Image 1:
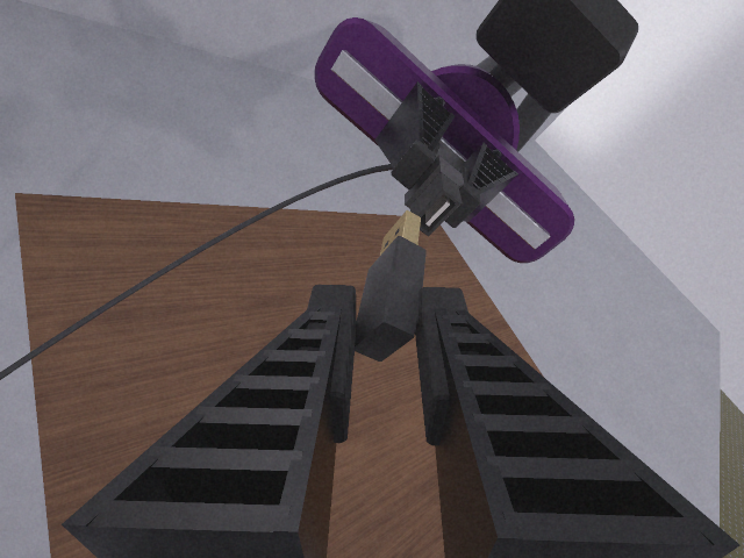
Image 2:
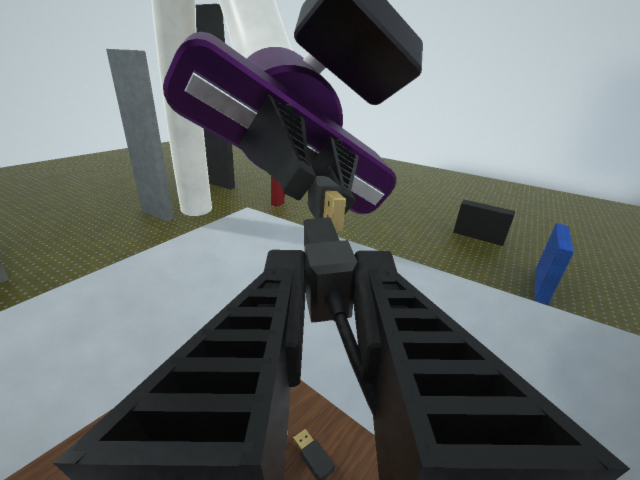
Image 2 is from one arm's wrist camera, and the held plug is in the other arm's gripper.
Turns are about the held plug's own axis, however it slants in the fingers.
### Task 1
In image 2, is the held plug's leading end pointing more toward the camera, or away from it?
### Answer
Toward

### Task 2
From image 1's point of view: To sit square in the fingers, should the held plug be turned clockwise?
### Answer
No
